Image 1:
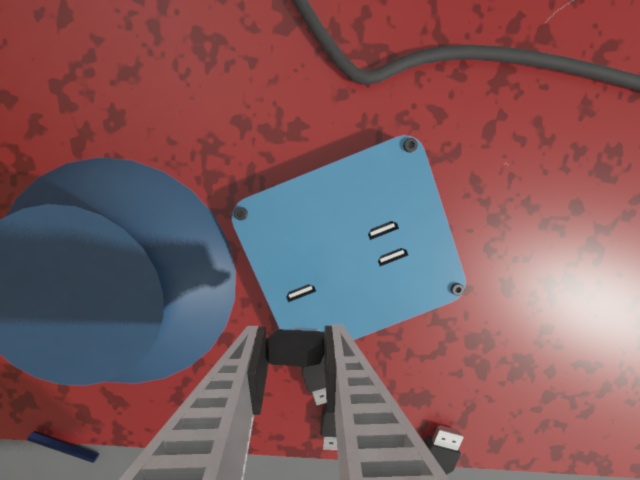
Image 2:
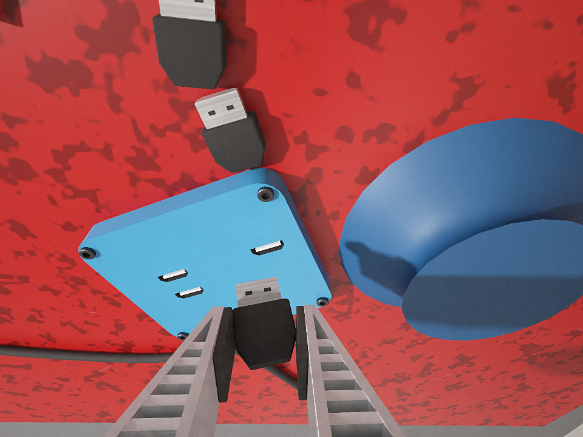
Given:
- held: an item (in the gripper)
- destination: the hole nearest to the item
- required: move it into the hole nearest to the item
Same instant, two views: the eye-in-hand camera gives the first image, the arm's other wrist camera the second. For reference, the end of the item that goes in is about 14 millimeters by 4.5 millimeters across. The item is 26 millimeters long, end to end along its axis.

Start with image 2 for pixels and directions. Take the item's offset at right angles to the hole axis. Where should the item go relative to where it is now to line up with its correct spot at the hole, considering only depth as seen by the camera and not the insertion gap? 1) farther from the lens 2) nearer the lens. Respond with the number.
1
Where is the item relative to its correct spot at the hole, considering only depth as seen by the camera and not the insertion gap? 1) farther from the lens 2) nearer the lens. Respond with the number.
2
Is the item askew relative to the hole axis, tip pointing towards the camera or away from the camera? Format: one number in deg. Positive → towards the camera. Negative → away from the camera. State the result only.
+10
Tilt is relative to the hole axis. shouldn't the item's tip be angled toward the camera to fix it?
no
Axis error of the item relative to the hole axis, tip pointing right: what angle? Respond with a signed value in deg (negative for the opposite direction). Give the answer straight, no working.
-12
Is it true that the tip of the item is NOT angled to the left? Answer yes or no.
no
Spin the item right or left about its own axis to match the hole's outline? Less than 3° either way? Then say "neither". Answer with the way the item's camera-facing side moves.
Left
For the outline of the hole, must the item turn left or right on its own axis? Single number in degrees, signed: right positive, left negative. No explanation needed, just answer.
-21
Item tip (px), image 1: (306, 333)
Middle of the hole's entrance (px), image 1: (300, 292)
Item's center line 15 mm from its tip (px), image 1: (297, 345)
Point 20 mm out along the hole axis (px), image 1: (298, 308)
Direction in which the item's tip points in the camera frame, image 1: [0.16, 0.03, 0.99]
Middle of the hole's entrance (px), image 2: (268, 248)
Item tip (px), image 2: (256, 282)
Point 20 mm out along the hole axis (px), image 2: (266, 287)
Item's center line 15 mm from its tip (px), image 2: (263, 325)
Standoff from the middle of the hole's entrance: 24.5 mm
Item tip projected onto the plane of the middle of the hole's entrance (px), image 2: (259, 234)
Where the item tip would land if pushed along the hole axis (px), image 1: (307, 309)
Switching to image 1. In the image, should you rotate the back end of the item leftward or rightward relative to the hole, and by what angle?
Rightward, 12°
